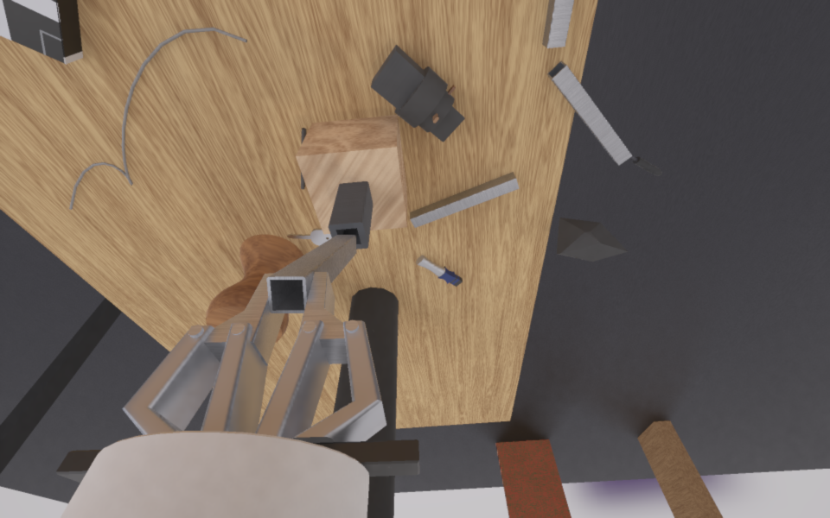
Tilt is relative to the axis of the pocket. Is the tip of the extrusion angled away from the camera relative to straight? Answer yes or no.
yes
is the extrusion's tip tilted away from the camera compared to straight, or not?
yes
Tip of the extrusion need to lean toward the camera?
Yes
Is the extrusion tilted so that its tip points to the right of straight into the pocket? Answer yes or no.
yes
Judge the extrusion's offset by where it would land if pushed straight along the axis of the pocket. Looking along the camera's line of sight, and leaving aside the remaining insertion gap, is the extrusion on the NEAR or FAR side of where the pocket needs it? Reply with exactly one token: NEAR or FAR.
NEAR
